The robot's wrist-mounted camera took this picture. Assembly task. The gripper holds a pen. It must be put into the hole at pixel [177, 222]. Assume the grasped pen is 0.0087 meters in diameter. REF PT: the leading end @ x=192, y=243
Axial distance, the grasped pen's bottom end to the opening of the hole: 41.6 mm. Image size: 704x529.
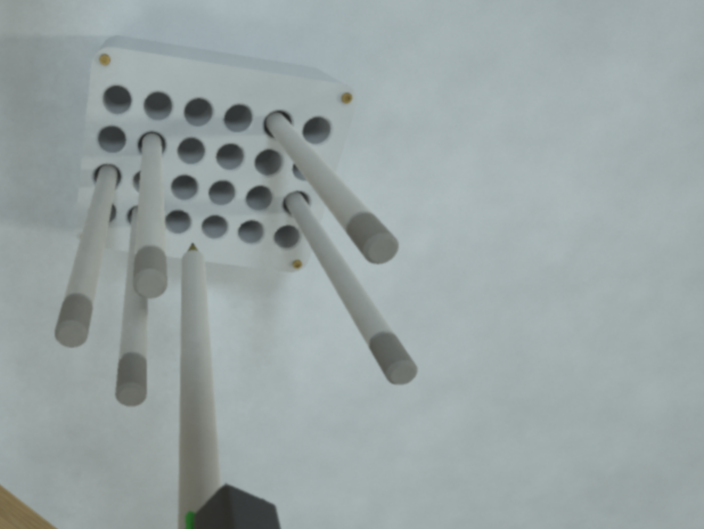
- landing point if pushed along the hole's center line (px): x=186, y=202
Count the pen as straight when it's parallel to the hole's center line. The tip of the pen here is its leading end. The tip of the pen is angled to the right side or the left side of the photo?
It is angled to the right side.
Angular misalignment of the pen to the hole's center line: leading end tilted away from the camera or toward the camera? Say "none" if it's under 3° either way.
none
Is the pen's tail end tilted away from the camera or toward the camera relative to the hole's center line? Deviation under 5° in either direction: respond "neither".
neither
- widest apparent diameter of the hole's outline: 26 px
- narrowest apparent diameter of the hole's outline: 24 px
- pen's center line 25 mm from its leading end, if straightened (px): x=197, y=276
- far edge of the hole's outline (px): x=179, y=234
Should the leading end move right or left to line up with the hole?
left
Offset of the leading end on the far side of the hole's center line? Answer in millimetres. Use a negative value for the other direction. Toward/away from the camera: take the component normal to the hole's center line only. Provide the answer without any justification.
-10.1
